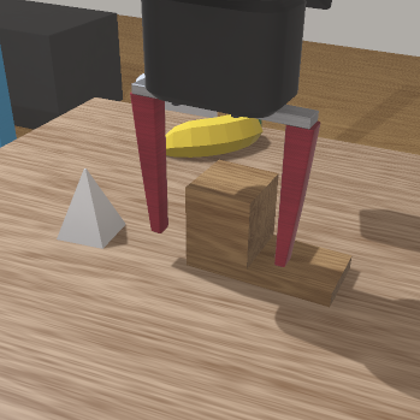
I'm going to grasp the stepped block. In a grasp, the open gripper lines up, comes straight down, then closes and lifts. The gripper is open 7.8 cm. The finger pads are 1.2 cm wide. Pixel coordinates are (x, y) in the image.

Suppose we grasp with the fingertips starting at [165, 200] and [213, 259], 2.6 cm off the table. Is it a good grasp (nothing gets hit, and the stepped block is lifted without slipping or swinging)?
No.
